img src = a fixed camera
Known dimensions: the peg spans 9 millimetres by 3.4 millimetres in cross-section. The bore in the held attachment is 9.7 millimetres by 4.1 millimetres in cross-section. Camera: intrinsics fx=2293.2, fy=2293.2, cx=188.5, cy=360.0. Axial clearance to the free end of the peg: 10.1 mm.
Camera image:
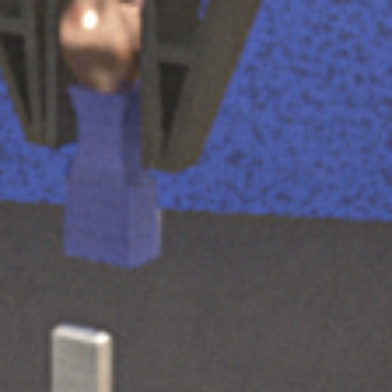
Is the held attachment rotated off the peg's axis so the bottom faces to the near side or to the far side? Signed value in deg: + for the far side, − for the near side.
0

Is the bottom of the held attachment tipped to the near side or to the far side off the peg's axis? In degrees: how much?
0°

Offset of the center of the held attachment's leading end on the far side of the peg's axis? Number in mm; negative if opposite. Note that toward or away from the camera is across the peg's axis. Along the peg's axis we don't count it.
7.6

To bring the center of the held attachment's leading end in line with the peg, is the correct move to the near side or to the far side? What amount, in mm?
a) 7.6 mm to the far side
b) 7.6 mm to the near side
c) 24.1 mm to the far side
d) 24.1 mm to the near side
b
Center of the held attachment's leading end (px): (111, 255)
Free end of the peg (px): (81, 330)
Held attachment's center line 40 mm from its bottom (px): (109, 12)
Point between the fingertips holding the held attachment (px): (110, 154)
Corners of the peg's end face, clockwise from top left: (59, 327), (65, 324), (102, 333), (96, 336)
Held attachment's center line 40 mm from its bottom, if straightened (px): (111, 12)
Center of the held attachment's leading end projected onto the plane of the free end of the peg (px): (111, 313)
